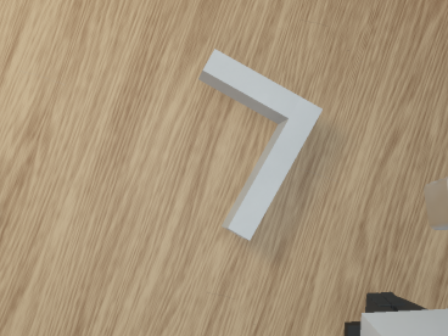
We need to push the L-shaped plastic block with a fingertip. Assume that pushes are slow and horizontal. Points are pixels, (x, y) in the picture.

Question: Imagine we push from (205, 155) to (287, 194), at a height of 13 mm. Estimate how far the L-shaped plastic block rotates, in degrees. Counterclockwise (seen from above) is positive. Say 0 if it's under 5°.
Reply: 37
